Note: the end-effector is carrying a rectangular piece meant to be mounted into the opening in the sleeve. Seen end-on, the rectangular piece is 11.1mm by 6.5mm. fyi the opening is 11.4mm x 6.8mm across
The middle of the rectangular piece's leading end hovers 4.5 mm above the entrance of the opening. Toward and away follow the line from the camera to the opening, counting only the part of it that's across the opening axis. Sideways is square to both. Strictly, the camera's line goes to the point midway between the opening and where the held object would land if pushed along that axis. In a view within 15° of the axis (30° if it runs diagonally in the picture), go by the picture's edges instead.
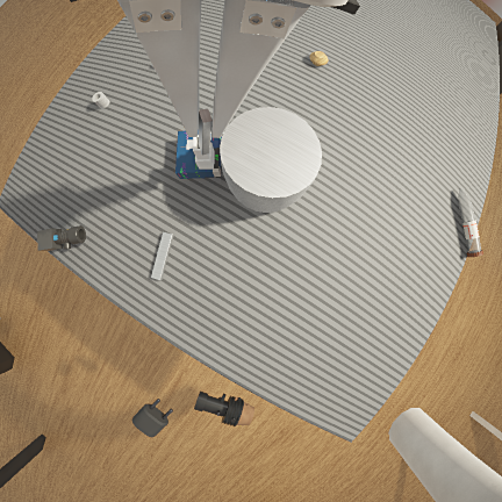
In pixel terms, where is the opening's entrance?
[199, 142]

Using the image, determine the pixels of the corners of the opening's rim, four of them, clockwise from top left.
[195, 137], [203, 136], [203, 148], [195, 148]

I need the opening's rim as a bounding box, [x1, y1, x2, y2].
[195, 136, 203, 148]

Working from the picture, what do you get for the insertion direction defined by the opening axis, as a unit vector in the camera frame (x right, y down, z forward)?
[0.09, -0.07, 0.99]

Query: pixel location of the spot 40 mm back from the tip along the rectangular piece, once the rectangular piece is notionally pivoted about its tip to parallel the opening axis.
[194, 126]

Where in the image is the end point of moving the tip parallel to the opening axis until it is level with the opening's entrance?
[204, 150]

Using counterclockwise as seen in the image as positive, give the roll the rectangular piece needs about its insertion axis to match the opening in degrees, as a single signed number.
-18

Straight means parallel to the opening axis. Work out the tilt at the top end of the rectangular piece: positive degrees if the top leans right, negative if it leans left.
+10°

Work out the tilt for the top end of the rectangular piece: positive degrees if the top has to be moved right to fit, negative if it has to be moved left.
-10°

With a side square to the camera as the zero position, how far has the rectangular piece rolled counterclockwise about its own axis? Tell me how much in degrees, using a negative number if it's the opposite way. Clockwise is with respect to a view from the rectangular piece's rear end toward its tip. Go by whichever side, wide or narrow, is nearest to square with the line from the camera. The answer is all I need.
18

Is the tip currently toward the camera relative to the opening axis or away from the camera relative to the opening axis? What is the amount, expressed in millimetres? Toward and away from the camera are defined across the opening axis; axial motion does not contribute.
toward, 9 mm

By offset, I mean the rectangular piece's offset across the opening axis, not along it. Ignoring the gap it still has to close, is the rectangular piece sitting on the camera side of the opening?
Yes
